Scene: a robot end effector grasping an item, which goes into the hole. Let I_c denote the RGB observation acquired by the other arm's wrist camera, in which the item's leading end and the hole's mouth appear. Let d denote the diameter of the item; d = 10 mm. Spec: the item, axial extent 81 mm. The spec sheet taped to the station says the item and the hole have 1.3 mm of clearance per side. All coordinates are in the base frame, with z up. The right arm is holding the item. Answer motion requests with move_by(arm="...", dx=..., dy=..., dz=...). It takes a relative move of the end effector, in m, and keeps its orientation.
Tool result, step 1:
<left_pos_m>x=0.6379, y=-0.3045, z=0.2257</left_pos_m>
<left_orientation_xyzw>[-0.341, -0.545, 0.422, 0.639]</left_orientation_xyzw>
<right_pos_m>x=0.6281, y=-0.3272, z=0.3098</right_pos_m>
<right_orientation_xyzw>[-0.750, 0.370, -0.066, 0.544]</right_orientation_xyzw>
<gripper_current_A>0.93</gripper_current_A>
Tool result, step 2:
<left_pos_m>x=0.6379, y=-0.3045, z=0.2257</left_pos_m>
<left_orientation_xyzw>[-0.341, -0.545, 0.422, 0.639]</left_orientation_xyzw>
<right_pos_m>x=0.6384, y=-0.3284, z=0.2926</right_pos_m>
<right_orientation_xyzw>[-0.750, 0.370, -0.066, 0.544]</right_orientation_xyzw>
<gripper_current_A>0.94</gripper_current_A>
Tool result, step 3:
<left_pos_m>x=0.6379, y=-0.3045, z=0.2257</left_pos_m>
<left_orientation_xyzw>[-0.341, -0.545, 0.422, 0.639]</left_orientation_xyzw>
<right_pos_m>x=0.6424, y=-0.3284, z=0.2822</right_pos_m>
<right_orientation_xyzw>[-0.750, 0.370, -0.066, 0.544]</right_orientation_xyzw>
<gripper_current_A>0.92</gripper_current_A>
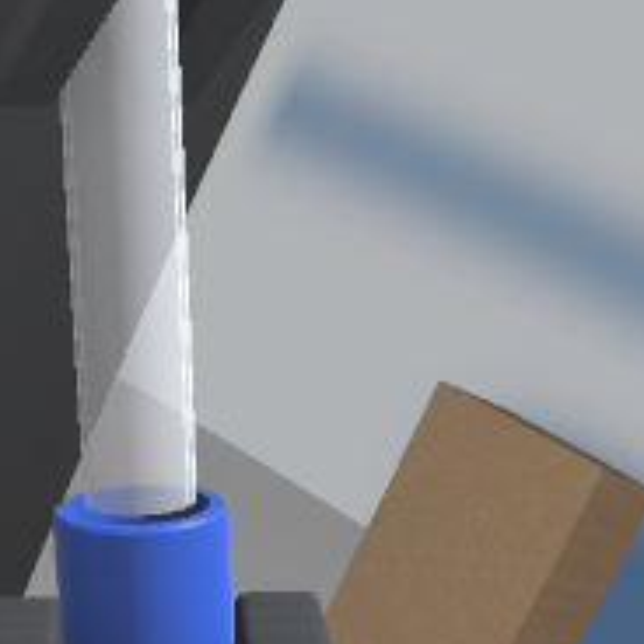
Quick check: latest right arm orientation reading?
[-0.750, 0.370, -0.066, 0.544]
